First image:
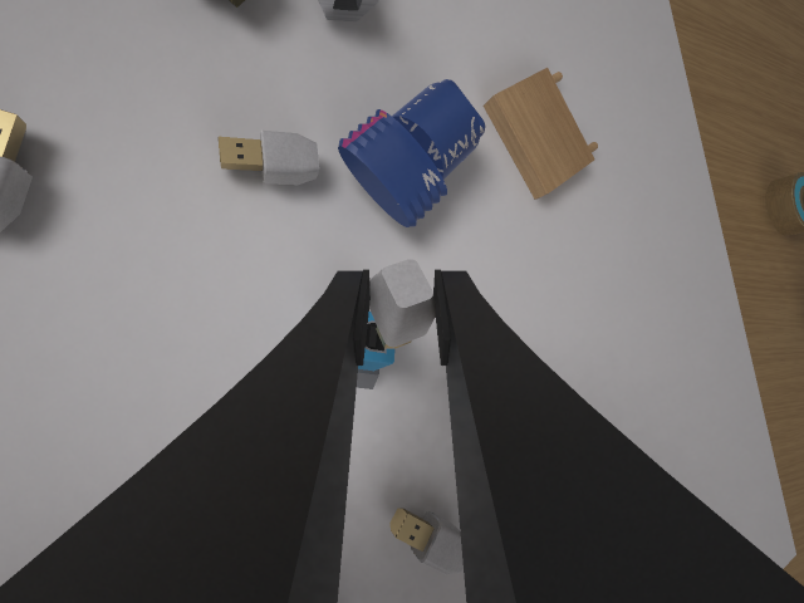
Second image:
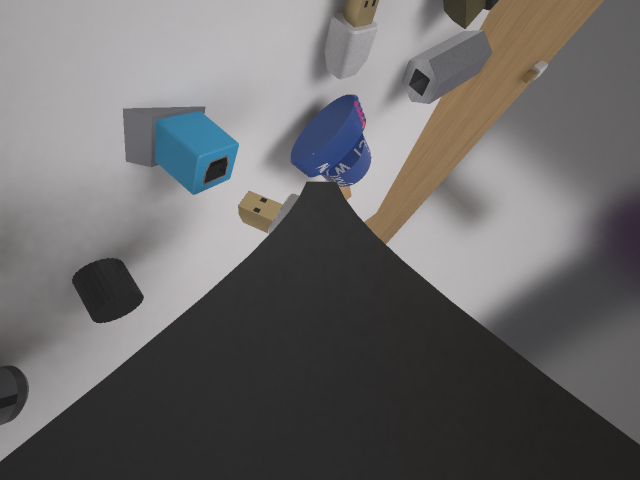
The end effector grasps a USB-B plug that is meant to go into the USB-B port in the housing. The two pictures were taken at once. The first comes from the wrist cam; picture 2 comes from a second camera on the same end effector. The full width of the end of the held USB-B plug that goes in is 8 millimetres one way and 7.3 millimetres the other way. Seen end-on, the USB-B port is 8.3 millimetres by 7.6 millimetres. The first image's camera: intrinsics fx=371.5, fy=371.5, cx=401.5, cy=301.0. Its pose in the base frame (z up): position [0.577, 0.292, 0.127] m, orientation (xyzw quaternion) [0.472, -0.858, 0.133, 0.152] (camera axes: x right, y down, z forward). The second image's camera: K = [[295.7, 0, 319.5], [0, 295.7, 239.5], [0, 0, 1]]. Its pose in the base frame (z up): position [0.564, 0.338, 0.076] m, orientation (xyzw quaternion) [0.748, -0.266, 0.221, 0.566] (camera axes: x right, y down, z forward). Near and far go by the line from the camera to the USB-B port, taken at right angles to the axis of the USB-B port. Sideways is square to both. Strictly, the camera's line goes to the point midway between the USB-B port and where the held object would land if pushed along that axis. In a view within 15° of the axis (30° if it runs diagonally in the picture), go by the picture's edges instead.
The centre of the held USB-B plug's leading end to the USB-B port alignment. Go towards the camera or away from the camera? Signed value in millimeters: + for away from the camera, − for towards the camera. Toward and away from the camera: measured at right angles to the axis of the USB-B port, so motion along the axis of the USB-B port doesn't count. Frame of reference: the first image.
1.5
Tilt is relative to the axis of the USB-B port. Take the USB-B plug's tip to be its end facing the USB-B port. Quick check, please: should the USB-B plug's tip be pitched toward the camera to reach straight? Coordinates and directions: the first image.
Yes
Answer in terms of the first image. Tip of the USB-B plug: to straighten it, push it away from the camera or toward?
Toward
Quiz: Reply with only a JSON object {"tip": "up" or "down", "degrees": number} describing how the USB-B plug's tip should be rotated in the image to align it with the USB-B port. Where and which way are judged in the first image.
{"tip": "up", "degrees": 16}
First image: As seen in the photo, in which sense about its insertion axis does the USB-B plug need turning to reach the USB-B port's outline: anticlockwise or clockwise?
clockwise
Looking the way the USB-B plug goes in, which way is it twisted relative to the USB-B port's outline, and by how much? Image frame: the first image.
Counterclockwise, 26°
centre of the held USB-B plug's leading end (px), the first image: (392, 334)
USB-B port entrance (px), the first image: (373, 336)
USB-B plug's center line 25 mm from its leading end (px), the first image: (404, 291)
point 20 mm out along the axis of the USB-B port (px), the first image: (400, 320)
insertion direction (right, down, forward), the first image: [-0.41, 0.29, 0.87]
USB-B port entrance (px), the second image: (216, 169)
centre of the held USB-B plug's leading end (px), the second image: (246, 205)
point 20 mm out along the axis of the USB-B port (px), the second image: (265, 211)
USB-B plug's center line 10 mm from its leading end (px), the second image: (276, 217)
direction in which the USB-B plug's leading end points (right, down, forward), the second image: [-0.90, -0.38, 0.23]
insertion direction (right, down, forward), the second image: [-0.76, -0.64, 0.11]
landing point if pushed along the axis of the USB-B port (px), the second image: (209, 173)
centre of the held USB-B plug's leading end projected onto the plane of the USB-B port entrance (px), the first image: (373, 344)
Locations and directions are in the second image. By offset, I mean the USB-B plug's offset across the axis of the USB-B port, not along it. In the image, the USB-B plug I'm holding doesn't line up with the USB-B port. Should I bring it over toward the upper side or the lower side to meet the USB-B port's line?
upper
